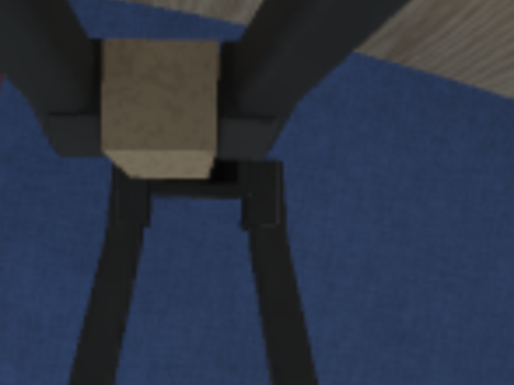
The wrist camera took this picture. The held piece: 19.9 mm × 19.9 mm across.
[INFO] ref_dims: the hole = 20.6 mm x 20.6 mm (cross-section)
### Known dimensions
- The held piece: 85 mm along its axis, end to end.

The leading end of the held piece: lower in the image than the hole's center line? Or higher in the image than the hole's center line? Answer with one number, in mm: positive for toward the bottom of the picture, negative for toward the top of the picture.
0
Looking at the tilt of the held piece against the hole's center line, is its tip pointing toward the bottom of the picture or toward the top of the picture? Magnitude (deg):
1.1° down
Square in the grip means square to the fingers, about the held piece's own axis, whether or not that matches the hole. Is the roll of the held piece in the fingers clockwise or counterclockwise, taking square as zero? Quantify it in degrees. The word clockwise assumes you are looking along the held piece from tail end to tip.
0.0°
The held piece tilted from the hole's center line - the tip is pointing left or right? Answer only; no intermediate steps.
right
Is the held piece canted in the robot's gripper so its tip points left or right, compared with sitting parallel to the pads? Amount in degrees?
1.9° right
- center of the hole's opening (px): (202, 146)
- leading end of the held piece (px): (170, 141)
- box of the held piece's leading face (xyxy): [131, 103, 208, 178]
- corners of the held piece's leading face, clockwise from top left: (132, 103), (208, 105), (207, 178), (131, 177)
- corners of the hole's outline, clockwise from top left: (166, 110), (239, 112), (237, 183), (164, 182)
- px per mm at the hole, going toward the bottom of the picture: 3.5
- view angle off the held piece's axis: 5.7°
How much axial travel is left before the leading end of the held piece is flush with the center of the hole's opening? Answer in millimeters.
Can't tell exactly from nearly end-on: roughly 7 to 35 mm. A side view would help.
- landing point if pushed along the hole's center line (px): (169, 145)
